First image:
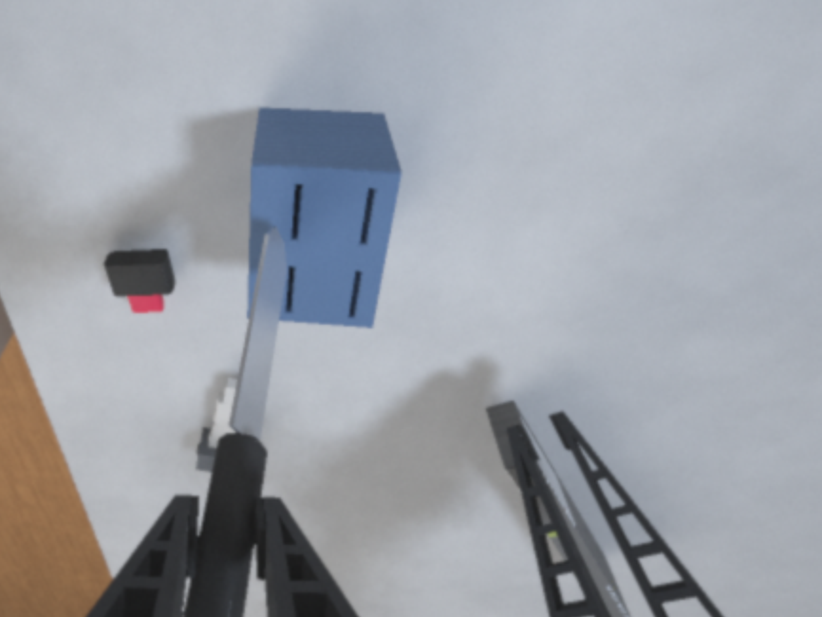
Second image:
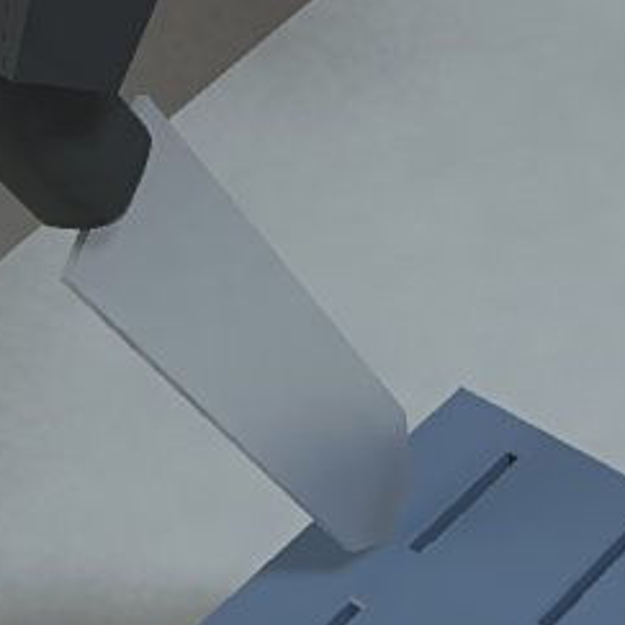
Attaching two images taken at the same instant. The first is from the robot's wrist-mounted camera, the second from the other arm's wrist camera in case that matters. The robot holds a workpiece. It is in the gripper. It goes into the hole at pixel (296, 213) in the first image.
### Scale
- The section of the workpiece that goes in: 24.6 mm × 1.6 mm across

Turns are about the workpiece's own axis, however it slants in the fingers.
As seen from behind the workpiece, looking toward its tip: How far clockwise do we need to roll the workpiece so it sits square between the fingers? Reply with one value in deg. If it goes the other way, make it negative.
20
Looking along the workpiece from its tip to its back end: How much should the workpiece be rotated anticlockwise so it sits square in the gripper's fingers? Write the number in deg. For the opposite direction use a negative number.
20
